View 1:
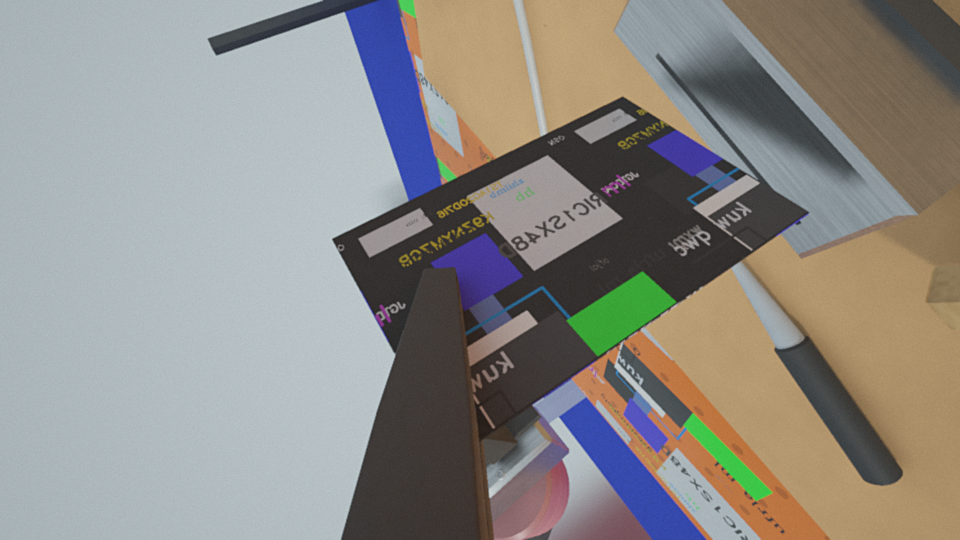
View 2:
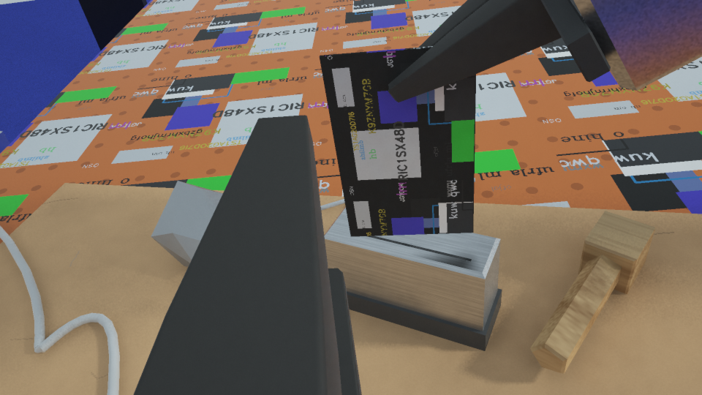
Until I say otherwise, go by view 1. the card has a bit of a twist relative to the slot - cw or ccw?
ccw
